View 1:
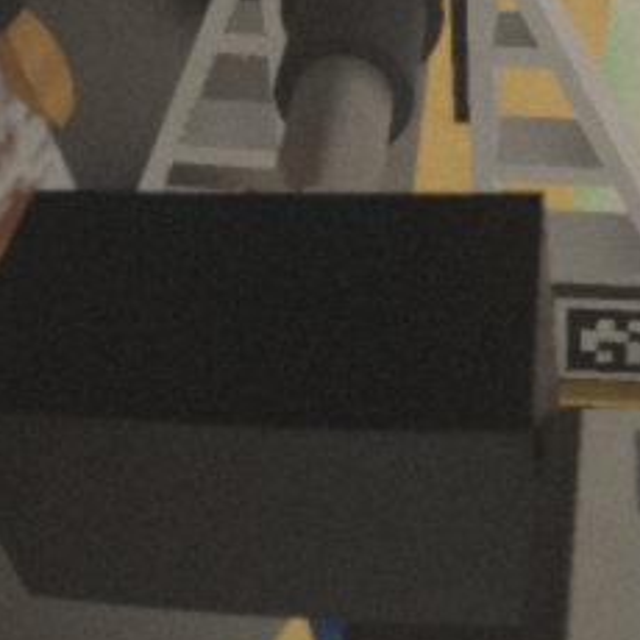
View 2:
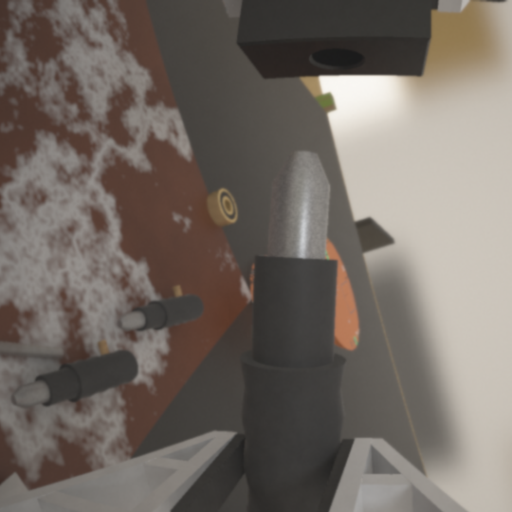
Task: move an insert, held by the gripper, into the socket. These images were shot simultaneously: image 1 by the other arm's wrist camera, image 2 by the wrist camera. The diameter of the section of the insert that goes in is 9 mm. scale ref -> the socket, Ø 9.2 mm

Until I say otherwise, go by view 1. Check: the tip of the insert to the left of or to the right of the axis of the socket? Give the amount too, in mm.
0 mm
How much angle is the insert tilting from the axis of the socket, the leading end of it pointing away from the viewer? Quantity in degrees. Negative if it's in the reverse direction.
-3
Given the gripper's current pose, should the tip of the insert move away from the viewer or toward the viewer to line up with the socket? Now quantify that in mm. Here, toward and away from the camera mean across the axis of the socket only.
9 mm toward
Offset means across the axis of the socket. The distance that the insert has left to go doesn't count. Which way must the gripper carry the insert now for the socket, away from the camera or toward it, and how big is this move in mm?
Toward the camera, 9 mm.
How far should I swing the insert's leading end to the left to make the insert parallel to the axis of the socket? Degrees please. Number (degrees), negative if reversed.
2
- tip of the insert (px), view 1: [321, 206]
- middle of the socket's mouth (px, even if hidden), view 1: [304, 294]
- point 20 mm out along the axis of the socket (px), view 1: [349, 115]
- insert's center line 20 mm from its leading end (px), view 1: [348, 75]
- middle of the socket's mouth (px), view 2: [337, 59]
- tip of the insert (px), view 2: [304, 154]
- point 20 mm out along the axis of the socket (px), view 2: [332, 166]
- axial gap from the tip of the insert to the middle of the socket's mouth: 19 mm
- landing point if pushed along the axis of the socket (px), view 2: [310, 40]
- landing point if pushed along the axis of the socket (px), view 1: [276, 383]
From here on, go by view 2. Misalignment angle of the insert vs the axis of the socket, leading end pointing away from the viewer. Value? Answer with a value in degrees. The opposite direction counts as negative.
2
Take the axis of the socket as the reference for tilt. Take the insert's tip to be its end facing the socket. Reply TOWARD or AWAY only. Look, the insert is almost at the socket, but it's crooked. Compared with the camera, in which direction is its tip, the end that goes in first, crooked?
AWAY
